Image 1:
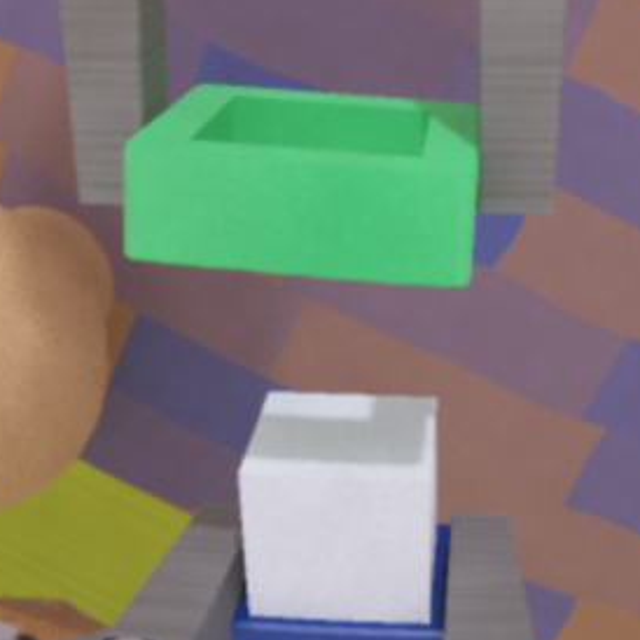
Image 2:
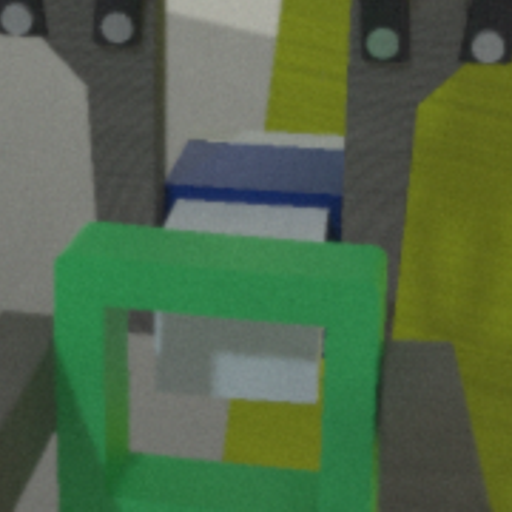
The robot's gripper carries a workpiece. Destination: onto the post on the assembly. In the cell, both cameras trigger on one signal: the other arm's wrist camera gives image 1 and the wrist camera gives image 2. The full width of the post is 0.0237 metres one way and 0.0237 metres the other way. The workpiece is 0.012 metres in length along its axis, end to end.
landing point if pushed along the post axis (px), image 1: [321, 453]
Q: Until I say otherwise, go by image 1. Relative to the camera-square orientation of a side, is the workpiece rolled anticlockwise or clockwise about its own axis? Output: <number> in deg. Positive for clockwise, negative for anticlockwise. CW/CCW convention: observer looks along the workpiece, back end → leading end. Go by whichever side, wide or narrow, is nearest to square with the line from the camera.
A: 6.7
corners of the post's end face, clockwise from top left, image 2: [155, 242], [321, 253], [315, 403], [154, 391]
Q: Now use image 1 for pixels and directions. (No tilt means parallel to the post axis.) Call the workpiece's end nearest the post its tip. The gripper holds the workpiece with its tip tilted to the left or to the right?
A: The tip is tilted to the left.
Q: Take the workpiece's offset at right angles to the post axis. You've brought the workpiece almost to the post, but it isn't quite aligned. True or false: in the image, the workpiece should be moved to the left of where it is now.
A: False
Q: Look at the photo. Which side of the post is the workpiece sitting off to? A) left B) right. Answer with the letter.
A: A
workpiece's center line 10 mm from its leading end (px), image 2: [215, 407]
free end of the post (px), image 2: [236, 324]
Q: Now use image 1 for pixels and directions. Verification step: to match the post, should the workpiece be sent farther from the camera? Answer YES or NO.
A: YES
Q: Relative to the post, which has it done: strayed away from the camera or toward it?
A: toward
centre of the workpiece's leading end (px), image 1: [314, 225]
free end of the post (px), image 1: [343, 433]
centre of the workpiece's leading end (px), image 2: [229, 373]
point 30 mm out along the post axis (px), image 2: [212, 409]
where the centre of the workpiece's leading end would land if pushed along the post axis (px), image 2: [252, 289]
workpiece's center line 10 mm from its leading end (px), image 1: [318, 144]
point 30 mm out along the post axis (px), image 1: [338, 219]
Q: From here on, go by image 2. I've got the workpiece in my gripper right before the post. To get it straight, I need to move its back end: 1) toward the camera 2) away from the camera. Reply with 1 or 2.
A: 1
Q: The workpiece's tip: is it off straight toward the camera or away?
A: Toward, by 2.0°.
